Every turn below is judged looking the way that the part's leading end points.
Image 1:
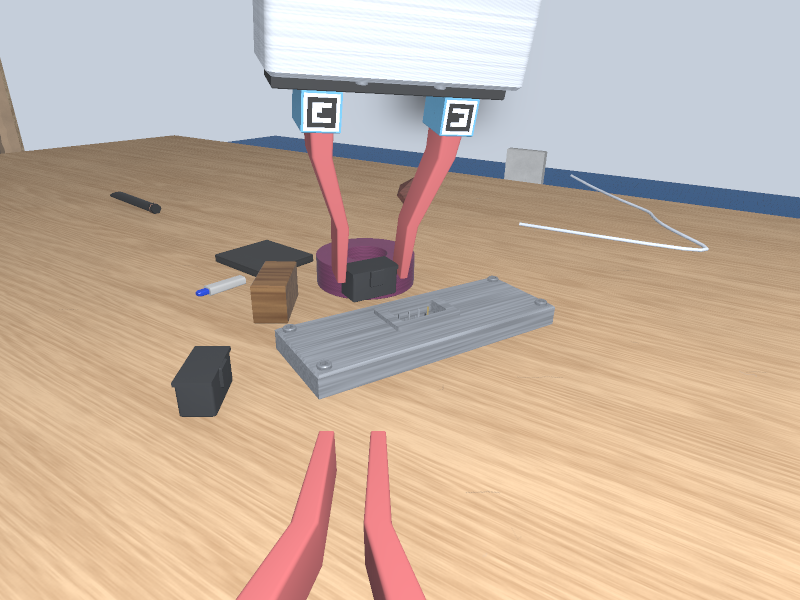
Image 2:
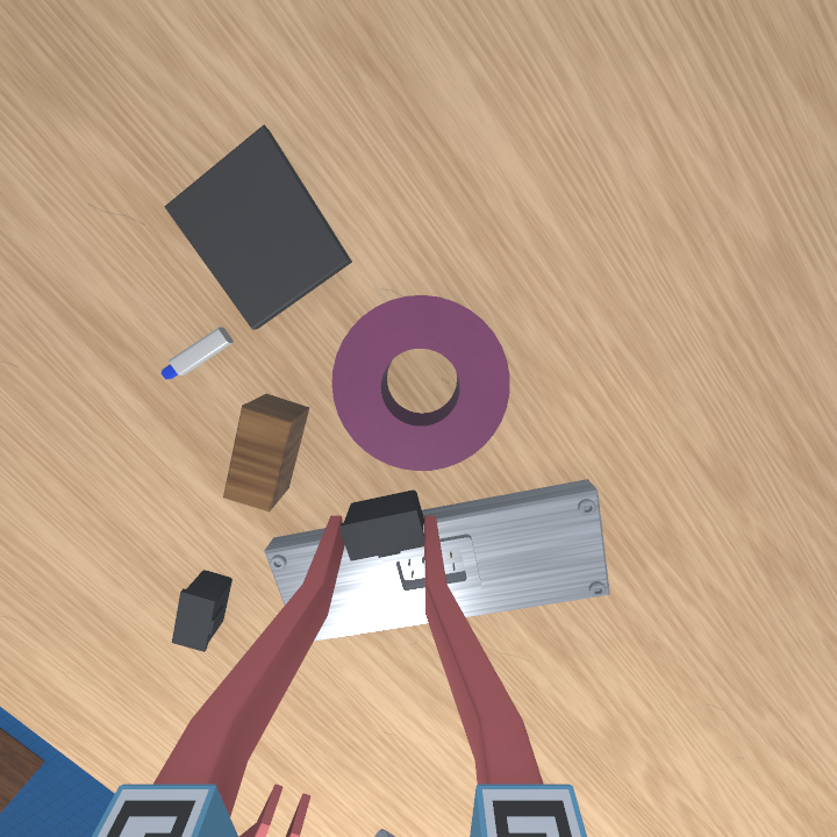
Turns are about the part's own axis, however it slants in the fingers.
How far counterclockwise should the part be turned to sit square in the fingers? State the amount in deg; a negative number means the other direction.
-14
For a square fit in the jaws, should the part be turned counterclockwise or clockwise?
Clockwise
